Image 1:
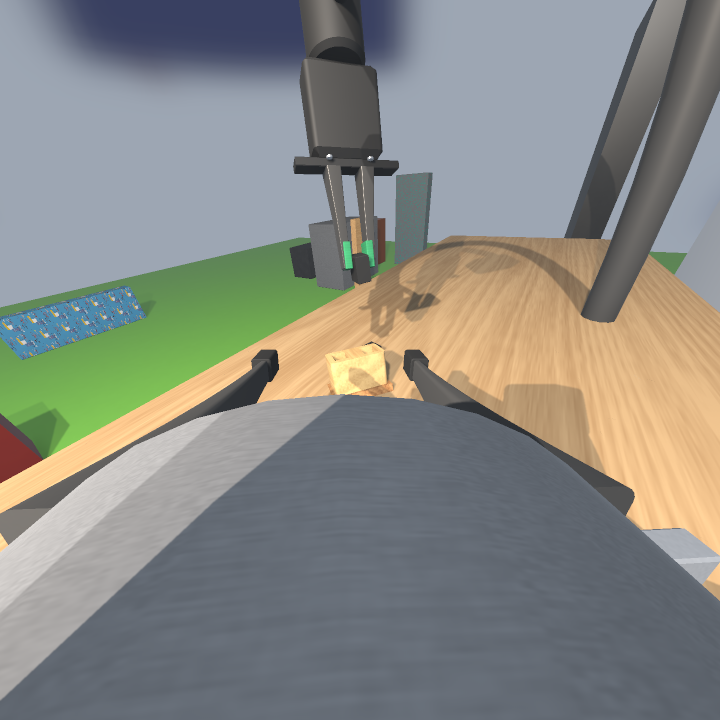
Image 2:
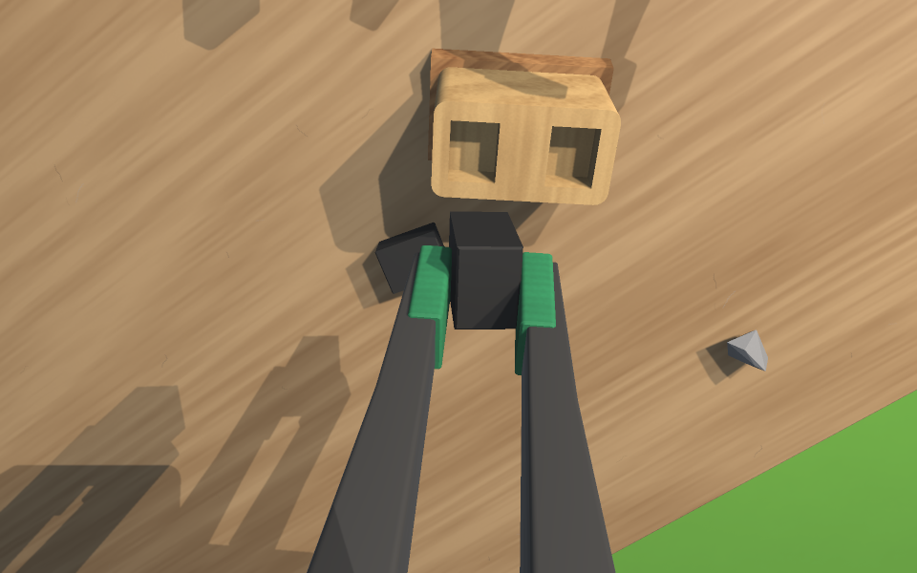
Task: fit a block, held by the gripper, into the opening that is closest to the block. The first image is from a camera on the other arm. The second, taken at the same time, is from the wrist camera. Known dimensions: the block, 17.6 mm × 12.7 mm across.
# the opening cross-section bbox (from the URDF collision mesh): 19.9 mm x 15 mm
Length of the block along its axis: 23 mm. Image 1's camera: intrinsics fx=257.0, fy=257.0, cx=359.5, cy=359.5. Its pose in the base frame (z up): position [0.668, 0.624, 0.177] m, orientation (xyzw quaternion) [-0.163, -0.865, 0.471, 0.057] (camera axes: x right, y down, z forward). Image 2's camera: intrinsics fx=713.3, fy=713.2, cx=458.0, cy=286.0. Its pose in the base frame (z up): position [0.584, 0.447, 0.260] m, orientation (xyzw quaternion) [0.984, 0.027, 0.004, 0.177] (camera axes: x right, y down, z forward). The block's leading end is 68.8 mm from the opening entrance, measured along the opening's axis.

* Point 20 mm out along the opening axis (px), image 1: (366, 330)
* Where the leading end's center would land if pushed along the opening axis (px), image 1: (370, 350)
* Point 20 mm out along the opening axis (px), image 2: (473, 179)
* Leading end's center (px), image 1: (361, 281)
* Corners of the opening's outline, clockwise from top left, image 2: (450, 120), (500, 123), (494, 183), (447, 181)
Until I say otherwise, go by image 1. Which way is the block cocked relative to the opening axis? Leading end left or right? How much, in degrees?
Right, 1°
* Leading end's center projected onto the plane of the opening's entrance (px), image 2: (475, 136)
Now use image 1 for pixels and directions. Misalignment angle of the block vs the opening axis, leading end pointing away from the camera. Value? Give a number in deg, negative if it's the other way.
11
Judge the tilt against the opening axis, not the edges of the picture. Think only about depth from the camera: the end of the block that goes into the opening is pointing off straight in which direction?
Away from the camera
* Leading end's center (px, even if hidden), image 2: (476, 248)
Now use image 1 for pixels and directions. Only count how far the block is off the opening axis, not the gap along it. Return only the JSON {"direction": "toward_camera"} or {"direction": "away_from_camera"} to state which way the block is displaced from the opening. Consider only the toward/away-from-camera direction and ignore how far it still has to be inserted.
{"direction": "toward_camera"}
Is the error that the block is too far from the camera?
No
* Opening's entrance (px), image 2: (473, 152)
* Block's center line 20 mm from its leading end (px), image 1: (358, 258)
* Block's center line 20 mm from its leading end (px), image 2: (486, 283)
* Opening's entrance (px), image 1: (368, 349)
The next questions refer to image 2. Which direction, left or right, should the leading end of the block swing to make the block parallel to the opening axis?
Right
